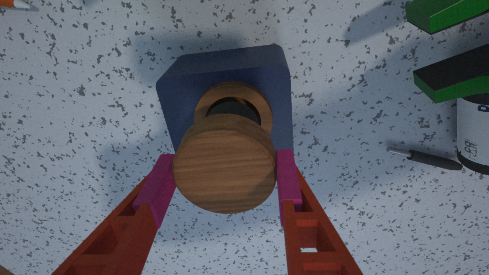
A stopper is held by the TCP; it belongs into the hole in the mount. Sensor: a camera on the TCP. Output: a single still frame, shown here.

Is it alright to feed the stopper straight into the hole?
Yes. It's lined up and straight, so slide it straight in.
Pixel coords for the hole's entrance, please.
(233, 122)
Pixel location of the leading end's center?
(232, 125)
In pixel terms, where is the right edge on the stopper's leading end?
(258, 129)
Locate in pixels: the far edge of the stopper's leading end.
(229, 146)
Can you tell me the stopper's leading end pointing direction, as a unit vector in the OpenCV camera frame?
[0.04, -0.51, 0.86]
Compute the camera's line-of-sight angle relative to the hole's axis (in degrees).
28°
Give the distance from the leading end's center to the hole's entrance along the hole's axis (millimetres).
2.9 mm
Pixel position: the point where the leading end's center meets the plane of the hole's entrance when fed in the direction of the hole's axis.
(233, 122)
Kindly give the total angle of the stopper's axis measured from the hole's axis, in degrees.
0°
